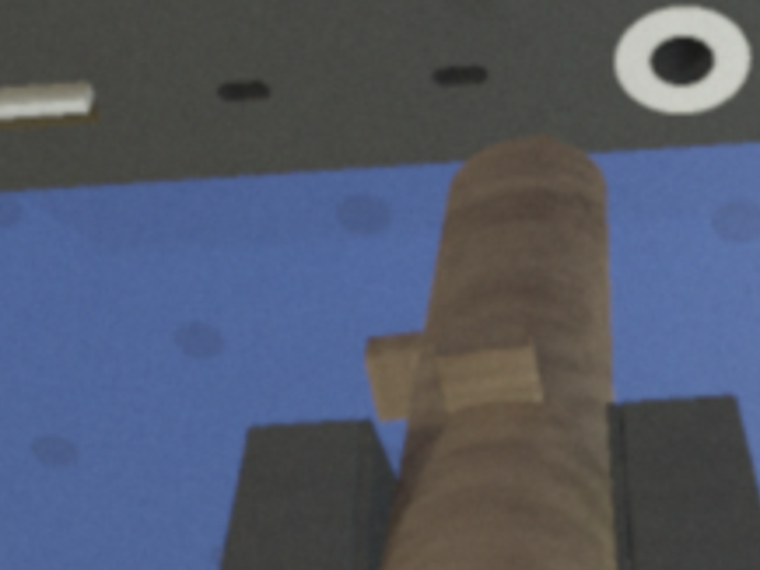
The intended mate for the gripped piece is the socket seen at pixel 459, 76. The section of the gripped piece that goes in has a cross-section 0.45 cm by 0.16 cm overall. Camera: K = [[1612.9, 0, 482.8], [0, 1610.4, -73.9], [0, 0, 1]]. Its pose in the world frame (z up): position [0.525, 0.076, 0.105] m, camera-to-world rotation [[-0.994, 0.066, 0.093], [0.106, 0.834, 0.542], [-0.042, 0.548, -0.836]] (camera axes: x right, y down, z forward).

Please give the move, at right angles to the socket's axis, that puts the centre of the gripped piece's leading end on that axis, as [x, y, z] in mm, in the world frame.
[6.4, -3.6, 0.0]

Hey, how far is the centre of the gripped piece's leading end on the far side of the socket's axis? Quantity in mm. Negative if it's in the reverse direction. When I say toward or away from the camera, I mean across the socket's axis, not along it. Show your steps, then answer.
Tip at (530, 144), socket at (459, 76)
Gap along the axis ≈ 5.8 mm
Pushed straight in, it lands at (531, 103)
Its miss has a component of 22.5 px further from the camera
Scale that way ≈ 8.39 px/mm
Offset = 22.5 / 8.39 = 2.7 mm
Answer: 2.7

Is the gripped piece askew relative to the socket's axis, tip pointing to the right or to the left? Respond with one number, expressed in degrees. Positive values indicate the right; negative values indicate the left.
2

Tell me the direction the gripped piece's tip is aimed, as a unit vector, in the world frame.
[0.01, 0.28, -0.96]

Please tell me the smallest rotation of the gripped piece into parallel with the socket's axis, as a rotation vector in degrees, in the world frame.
[-16, 1, 0]

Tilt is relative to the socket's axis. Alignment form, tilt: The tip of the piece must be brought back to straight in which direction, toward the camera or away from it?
The tip must be brought back 16° toward the camera.

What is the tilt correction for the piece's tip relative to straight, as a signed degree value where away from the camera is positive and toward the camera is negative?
-16°

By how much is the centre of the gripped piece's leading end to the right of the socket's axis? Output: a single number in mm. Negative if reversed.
6.8
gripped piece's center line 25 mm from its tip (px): (520, 285)
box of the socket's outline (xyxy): [432, 66, 487, 87]
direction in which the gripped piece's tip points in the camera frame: [0.06, -0.30, 0.95]
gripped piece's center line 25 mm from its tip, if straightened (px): (524, 358)
